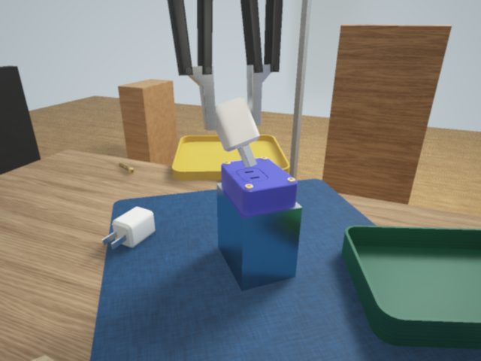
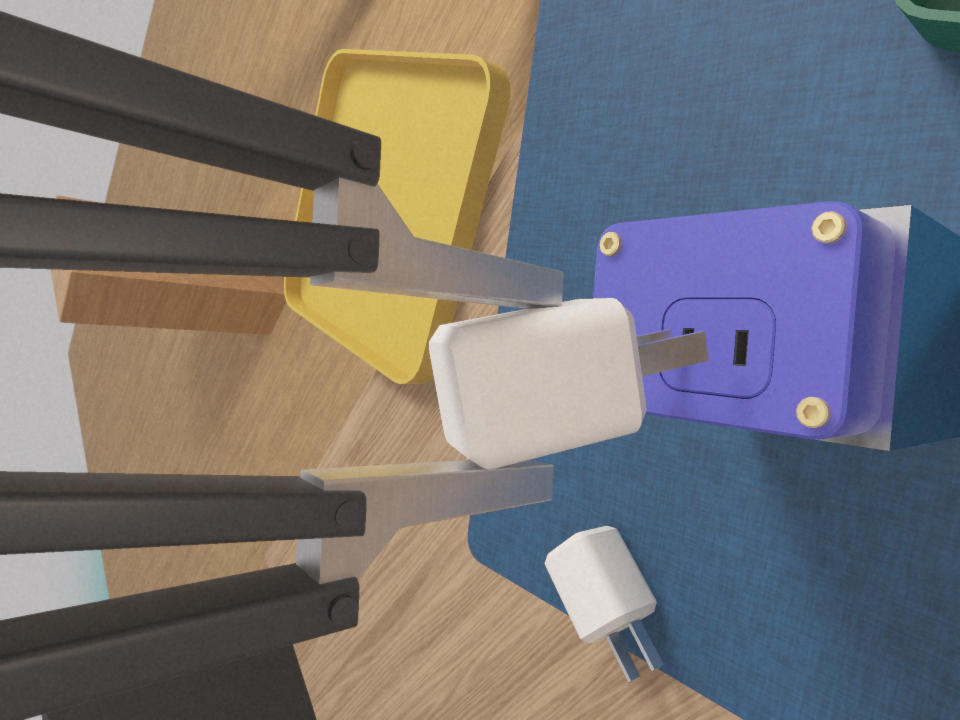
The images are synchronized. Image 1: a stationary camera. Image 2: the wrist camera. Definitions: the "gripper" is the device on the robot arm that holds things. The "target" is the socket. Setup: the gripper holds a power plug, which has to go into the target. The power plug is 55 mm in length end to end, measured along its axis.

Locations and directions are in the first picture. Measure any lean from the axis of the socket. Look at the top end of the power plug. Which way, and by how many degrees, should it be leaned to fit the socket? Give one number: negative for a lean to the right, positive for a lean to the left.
-23°
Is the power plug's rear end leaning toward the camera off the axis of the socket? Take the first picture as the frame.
no
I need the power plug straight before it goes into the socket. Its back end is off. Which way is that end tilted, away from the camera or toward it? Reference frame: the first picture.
Away from the camera.
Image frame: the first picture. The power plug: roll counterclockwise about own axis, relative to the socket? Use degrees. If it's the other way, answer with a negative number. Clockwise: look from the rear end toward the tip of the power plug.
2
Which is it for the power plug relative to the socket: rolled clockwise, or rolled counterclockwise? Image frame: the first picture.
counterclockwise
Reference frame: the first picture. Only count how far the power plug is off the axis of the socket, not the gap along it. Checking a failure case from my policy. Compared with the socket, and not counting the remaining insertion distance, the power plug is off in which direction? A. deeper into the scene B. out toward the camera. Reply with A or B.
A
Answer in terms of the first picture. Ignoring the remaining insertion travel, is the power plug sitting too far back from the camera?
Yes.
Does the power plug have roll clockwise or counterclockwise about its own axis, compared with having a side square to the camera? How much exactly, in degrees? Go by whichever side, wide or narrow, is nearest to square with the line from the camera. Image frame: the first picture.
Can't tell exactly from this view: somewhere between 4° counterclockwise and 31° counterclockwise. A closer look or another angle would help.
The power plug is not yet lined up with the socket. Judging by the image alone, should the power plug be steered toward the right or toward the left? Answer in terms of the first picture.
Toward the right
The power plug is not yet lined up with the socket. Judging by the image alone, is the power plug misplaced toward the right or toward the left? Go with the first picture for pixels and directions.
Toward the left
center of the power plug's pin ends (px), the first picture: [251, 166]
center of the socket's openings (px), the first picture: [251, 174]
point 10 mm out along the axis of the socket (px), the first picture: [252, 163]
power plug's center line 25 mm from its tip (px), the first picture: [239, 138]
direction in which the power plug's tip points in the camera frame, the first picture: [0.37, 0.92, 0.09]
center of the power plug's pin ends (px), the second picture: [688, 344]
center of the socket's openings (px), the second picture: [713, 346]
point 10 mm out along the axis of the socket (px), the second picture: [689, 344]
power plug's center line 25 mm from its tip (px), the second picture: [585, 366]
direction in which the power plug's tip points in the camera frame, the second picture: [0.94, -0.20, 0.27]
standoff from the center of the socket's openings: 6.2 mm
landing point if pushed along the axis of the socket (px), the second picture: [702, 345]
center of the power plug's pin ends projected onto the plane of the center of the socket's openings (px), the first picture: [250, 173]
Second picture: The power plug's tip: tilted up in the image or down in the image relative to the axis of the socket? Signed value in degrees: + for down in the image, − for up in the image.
-15
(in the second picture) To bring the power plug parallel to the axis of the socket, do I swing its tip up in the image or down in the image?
down
